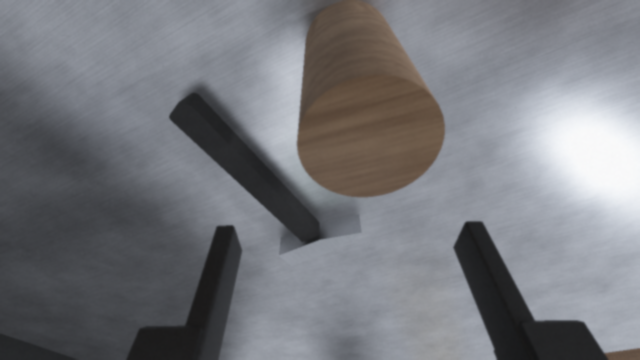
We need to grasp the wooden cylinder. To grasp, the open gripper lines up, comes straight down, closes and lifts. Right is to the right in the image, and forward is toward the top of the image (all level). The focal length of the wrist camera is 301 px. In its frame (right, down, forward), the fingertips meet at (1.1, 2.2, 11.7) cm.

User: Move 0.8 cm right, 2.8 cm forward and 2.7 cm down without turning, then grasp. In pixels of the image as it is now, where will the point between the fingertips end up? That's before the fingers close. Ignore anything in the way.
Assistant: (366, 136)

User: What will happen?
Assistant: It's held firmly, and lifts cleanly.

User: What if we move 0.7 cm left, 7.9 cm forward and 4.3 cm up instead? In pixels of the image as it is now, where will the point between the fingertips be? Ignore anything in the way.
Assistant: (356, 98)

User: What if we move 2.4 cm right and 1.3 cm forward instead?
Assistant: (416, 213)

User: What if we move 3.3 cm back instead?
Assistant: (343, 280)
